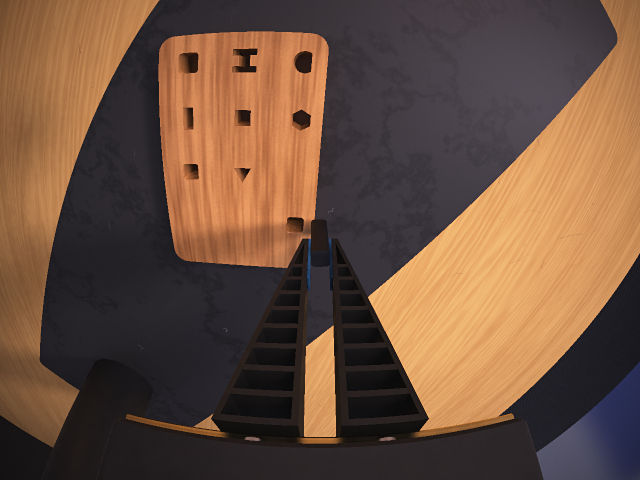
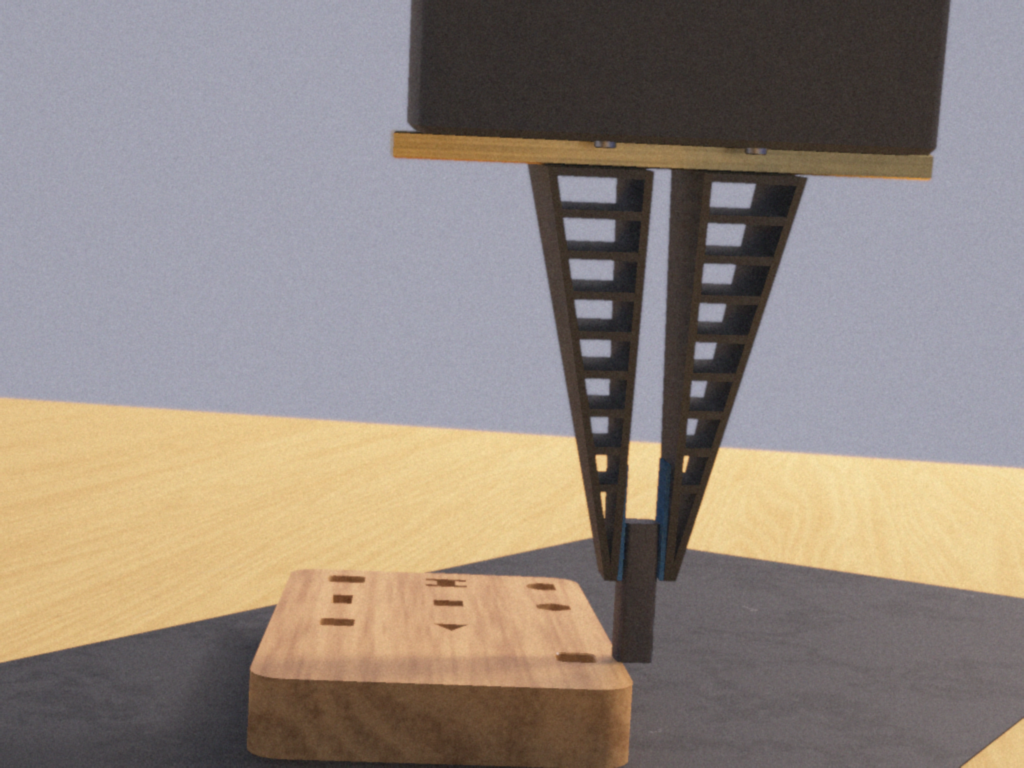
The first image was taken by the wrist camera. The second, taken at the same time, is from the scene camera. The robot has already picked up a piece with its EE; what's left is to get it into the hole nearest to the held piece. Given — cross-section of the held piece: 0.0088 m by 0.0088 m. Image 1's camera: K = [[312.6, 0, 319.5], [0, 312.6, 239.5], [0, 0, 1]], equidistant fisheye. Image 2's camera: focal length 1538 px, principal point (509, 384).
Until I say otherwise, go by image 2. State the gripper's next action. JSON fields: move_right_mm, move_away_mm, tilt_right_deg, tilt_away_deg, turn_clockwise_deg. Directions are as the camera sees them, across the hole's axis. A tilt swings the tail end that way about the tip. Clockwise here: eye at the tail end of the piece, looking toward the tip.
{"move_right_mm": -13.4, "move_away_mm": -2.1, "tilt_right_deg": 0, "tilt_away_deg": 0, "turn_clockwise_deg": 5}
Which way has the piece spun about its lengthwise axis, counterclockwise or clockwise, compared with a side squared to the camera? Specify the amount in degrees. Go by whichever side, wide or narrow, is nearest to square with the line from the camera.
Counterclockwise, 13 degrees
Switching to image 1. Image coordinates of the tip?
(318, 226)
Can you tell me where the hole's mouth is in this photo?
(294, 225)
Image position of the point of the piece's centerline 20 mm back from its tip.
(319, 244)
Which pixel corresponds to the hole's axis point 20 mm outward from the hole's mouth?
(293, 243)
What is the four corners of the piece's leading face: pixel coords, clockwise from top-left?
(311, 219), (326, 219), (326, 233), (311, 233)
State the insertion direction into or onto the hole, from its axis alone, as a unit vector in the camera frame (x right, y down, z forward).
[-0.02, -0.49, 0.87]
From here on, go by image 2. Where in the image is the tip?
(631, 658)
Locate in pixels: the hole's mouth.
(575, 657)
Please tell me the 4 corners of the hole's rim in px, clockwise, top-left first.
(554, 652), (592, 653), (597, 662), (558, 661)
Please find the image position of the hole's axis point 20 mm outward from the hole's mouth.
(580, 575)
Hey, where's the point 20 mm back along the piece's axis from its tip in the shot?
(636, 577)
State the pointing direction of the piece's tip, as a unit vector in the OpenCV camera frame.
[-0.05, 1.00, 0.06]
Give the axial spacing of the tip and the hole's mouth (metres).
0.0001 m
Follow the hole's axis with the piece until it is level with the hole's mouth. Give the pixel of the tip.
(631, 659)
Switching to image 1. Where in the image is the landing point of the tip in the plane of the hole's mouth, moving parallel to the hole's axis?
(318, 226)
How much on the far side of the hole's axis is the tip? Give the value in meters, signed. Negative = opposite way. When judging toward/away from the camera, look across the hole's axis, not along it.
0.0002
